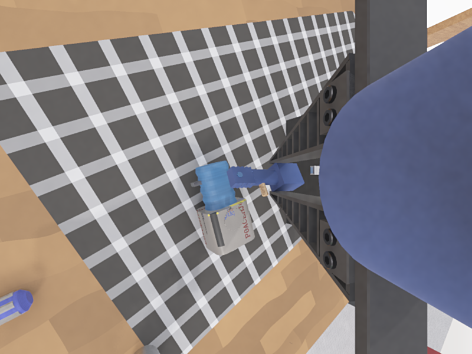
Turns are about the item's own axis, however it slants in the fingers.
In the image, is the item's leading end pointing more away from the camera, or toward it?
away

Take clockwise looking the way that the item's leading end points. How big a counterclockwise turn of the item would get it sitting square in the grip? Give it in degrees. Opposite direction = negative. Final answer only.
-28

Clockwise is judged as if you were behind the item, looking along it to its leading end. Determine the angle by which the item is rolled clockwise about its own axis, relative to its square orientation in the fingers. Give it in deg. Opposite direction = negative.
-28

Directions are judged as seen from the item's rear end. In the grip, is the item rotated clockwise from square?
no

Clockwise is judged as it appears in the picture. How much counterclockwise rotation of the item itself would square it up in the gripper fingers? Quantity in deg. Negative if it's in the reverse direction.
-28
